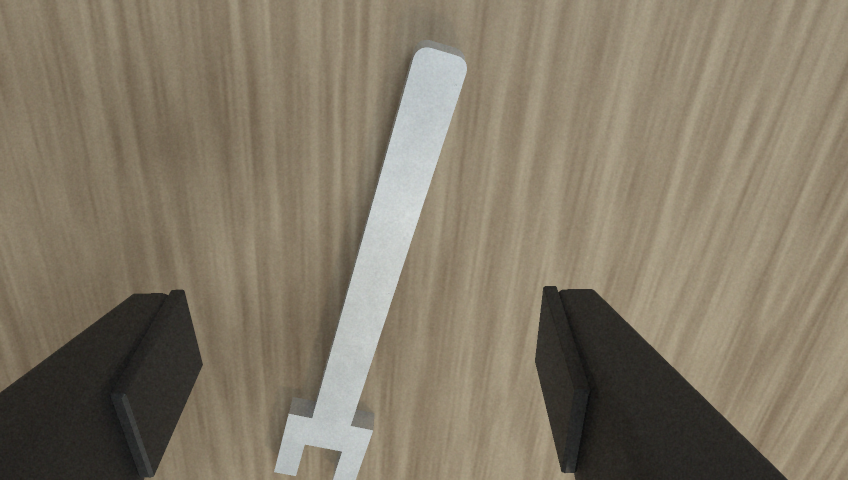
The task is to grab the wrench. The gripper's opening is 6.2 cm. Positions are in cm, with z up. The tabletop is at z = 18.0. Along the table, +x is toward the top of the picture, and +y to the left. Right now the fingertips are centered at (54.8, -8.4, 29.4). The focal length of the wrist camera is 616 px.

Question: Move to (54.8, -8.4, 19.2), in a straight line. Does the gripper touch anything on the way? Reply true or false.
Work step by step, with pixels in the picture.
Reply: Path of the gripper's tip: (366, 325) to (389, 126)
Height above the table: 11.4 cm to 1.2 cm
Nothing is in the way.
Answer: false
